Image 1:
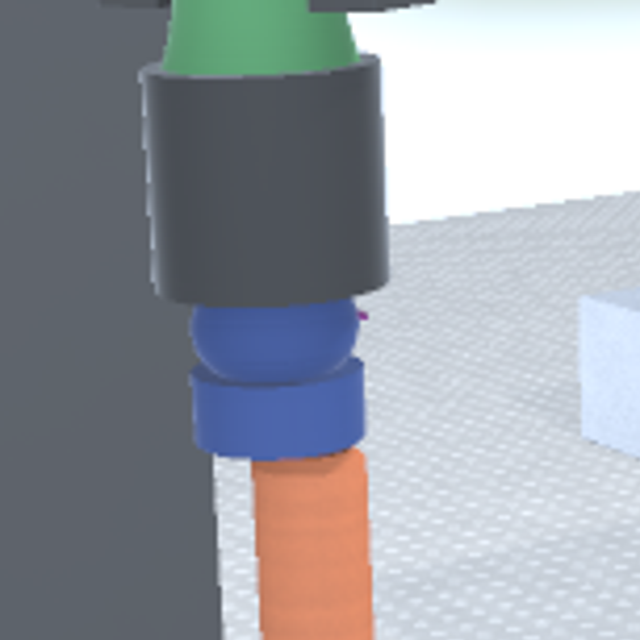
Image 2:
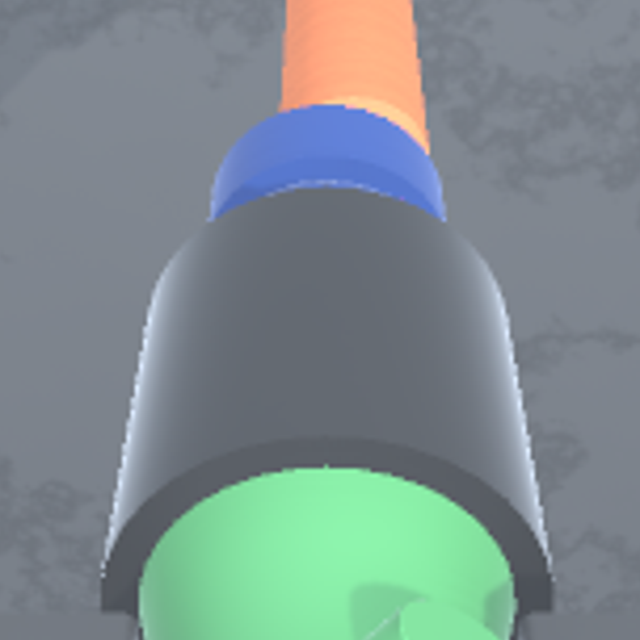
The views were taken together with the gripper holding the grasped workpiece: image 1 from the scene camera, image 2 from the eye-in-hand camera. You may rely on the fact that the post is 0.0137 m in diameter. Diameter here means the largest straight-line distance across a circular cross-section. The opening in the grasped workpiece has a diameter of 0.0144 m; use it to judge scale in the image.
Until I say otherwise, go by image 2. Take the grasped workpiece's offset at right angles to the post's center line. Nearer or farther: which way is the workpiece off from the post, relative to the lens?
Farther

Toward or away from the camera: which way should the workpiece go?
Toward the camera

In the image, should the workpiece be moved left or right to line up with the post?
Right

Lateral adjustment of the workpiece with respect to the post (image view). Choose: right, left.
Right
